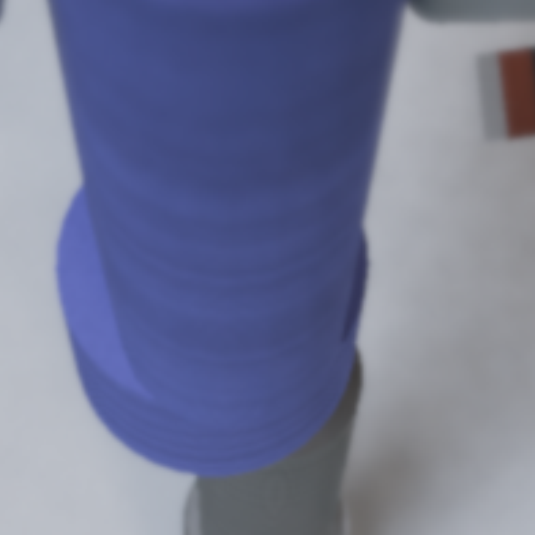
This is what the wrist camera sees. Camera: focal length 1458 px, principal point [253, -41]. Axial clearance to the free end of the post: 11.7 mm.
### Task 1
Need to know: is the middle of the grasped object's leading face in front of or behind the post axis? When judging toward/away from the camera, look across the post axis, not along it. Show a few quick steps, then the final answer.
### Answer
Leading end at [214, 334], post at [276, 371]
Gap along the axis ≈ 11.7 mm
Pushed straight on, it lands at [215, 383]
Its miss has a component of 13.1 px toward the viewer
Scale that way ≈ 10.82 px/mm
Offset = 13.1 / 10.82 = 1.2 mm
Answer: In front

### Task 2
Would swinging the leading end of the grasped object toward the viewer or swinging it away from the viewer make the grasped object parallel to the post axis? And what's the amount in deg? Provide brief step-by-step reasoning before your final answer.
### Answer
If it were straight, the grasped object would be seen about 21° from end-on
It's seen about 21° from end-on
Its back end leans 21 - 21 = 0°
Answer: 0°

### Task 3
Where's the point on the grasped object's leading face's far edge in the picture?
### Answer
[219, 207]

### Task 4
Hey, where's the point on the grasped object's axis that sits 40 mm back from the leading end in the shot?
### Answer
[208, 90]

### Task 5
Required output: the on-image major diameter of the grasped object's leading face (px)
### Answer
280 px

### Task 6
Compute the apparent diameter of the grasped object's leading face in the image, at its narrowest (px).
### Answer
268 px

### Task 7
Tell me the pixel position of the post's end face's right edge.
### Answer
[363, 374]

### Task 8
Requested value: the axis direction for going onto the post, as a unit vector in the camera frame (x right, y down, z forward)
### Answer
[-0.01, 0.58, 0.81]

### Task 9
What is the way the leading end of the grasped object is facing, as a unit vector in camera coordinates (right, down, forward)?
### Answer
[-0.01, 0.58, 0.81]

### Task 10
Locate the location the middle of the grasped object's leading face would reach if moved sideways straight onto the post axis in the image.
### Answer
[280, 322]
